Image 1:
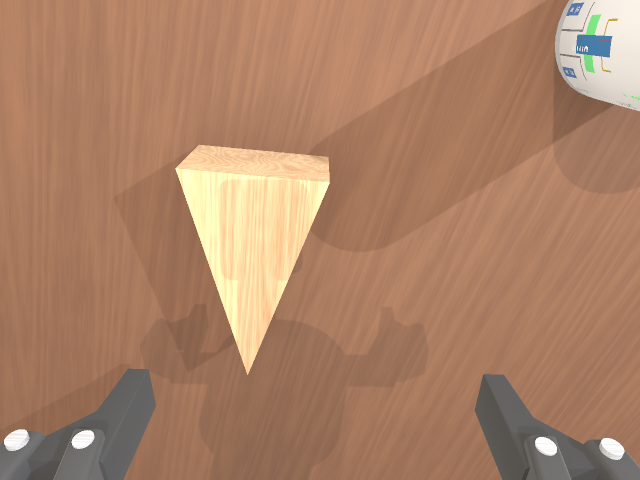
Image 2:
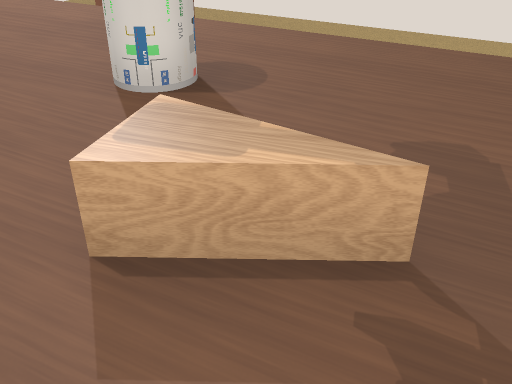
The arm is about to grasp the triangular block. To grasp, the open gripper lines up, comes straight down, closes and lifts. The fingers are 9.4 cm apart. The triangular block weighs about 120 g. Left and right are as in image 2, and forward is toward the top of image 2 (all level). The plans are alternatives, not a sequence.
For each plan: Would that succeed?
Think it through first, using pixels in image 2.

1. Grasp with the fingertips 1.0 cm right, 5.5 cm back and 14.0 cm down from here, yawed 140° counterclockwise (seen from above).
Open fingertips: [117, 275] and [309, 193]
Their height above the table: 1.1 cm
Way in: clear.
The fingers overlap it by 3.4 cm from their tips.
Width at the pads: 5.4 cm
Once gripped, the pads press on it about 15° from head-on.
Weight: about 120 g
Center of mass: [215, 182], 1.8 cm horizontally from the middle of where it's gripped
The pads can hold that.
Answer: Yes

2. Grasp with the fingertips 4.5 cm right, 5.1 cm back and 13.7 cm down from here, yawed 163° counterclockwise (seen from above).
Open fingertips: [252, 283] and [351, 170]
Their height above the table: 1.4 cm
Way in: clear.
The fingers overlap it by 3.0 cm from their tips.
Width at the pads: 2.9 cm
Once gripped, the pads press on it about 15° from head-on.
Weight: about 120 g
Center of mass: [215, 182], 4.2 cm horizontally from the middle of where it's gripped
The pads can hold that.
Answer: Yes

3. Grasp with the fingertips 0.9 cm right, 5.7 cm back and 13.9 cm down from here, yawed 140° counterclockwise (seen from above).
Open fingertips: [114, 276] and [309, 193]
Their height above the table: 1.2 cm
Way in: clear.
The fingers overlap it by 3.3 cm from their tips.
Width at the pads: 5.2 cm
Once gripped, the pads press on it about 15° from head-on.
Weight: about 120 g
Center of mass: [215, 182], 1.9 cm horizontally from the middle of where it's gripped
The pads can hold that.
Answer: Yes
